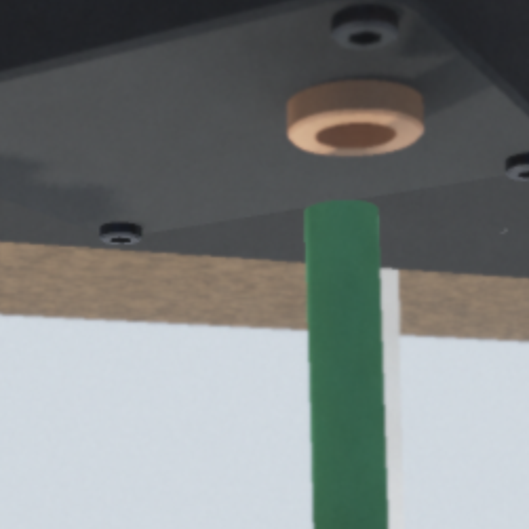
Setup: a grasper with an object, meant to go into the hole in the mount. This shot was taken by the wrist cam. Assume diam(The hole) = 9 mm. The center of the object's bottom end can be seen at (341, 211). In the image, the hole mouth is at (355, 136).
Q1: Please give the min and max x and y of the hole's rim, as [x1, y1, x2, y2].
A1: [314, 122, 396, 148]

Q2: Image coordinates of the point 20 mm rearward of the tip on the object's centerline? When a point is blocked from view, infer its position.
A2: (346, 379)

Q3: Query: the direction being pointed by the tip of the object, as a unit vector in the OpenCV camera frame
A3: [-0.02, -0.99, 0.12]

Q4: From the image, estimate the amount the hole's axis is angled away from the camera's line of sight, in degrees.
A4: 72

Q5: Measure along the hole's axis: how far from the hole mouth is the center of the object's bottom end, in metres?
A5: 0.0054 m

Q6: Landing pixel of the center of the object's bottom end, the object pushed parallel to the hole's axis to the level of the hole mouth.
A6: (340, 166)

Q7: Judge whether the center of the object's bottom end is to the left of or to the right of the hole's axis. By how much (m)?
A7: 0.0018 m left

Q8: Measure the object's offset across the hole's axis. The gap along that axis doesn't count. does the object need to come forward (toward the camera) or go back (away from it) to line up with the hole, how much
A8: forward, 10.9 mm

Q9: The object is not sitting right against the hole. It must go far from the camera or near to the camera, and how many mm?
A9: Near to the camera, by 10.9 mm.

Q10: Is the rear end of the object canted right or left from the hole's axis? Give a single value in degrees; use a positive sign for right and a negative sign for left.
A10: 1
